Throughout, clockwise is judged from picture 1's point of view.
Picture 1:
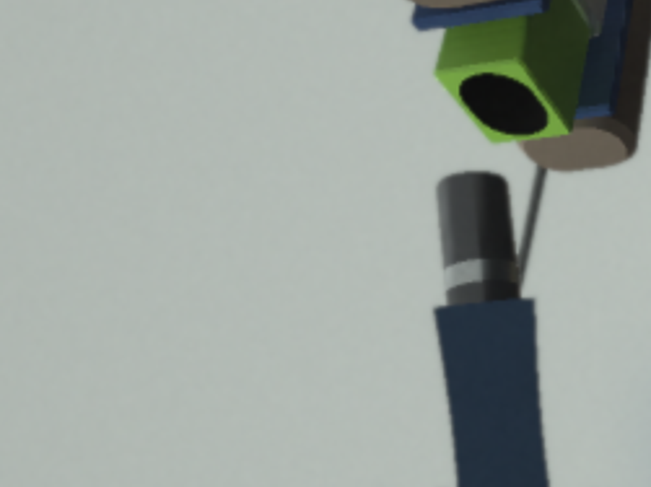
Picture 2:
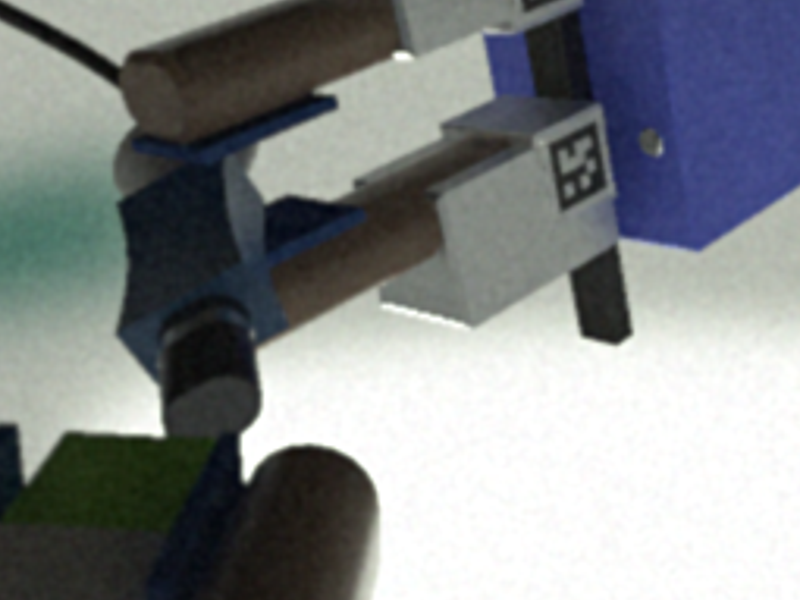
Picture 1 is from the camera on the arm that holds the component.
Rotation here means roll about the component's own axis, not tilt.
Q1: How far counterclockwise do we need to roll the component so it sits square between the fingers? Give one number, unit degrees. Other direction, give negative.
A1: 18
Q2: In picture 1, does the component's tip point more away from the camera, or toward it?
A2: Away
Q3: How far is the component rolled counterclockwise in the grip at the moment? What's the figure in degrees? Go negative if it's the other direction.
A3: -18
